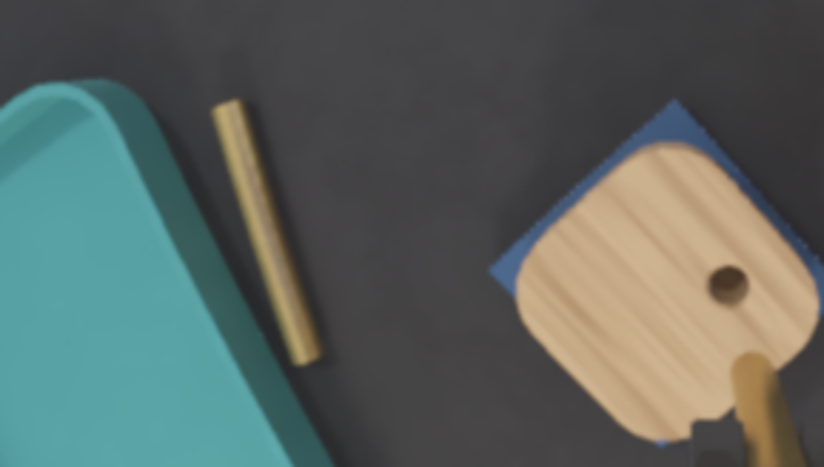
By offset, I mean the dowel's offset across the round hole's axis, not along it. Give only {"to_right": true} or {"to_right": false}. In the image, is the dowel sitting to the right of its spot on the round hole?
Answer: {"to_right": true}
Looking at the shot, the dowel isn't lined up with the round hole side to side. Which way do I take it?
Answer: Left
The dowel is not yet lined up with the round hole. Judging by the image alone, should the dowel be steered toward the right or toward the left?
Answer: Toward the left
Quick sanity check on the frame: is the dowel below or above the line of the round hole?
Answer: Below
